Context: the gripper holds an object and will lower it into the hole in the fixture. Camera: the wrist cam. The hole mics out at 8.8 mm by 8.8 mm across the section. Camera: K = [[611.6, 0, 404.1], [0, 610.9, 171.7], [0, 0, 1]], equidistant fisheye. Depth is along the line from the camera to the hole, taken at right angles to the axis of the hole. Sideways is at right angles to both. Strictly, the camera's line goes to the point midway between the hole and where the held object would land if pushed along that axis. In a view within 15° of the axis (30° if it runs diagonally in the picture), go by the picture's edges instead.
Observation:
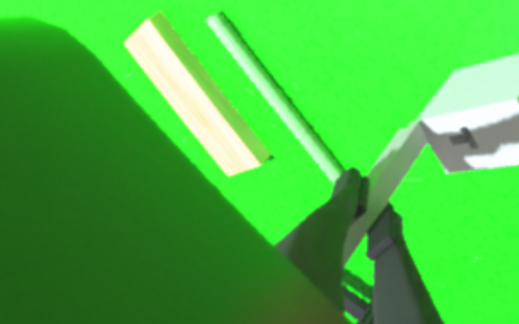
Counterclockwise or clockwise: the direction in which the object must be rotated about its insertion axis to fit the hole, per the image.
counterclockwise

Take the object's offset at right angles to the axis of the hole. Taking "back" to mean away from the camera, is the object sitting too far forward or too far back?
too far back

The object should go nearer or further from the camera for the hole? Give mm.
Nearer, 9.0 mm.

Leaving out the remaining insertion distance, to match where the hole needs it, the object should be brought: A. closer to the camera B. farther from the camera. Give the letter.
A

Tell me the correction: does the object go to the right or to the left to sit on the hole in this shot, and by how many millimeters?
To the right, 14.0 millimeters

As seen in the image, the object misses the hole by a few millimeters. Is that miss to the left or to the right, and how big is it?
To the left, 14.0 mm
